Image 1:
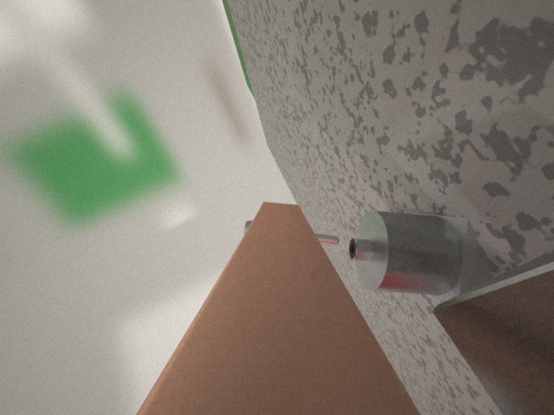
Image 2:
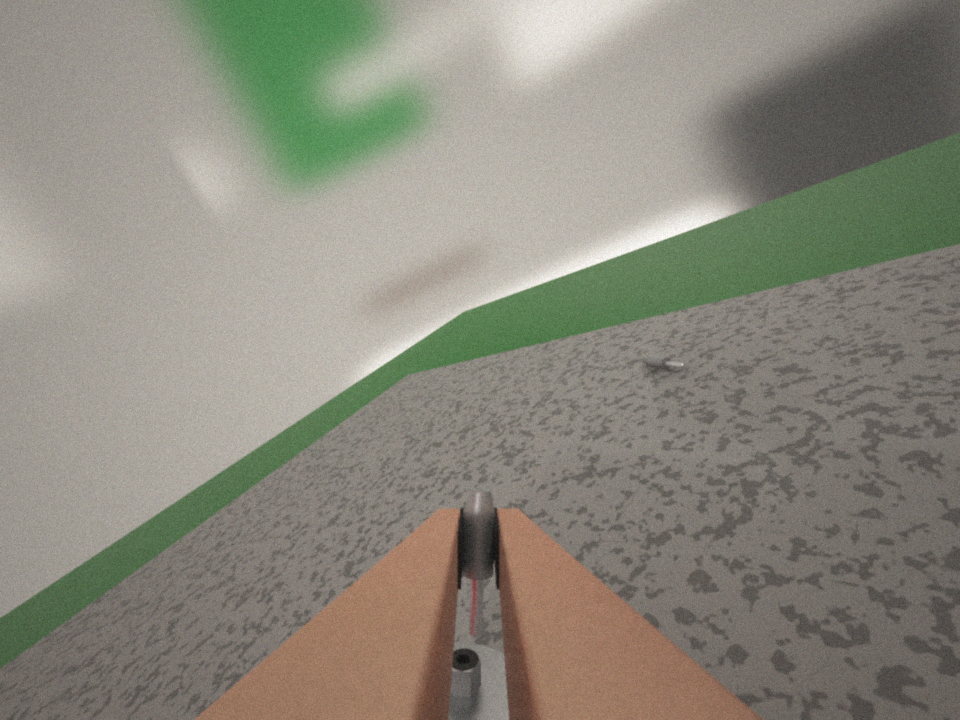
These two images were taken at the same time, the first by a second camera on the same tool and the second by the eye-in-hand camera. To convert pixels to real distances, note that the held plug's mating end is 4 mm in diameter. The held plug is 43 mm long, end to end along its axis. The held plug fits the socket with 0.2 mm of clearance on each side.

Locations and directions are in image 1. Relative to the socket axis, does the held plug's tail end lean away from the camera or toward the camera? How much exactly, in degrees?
2° away
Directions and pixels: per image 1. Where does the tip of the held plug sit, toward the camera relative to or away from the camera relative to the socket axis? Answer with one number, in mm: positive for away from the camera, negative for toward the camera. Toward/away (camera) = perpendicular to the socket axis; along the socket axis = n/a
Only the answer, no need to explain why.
-2
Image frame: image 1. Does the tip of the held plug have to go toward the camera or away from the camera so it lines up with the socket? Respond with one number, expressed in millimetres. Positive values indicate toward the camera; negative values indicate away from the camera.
-2
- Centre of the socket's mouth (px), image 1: (352, 248)
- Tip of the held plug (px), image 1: (338, 240)
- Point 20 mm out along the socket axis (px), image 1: (309, 245)
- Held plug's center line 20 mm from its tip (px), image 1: (294, 234)
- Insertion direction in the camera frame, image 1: [1.00, 0.08, 0.04]
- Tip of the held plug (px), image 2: (475, 634)
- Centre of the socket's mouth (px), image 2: (463, 659)
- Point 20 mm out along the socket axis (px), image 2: (463, 593)
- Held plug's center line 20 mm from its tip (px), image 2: (477, 566)
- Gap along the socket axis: 7 mm
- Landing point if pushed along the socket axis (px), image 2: (475, 658)
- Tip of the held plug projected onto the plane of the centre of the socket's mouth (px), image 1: (354, 242)
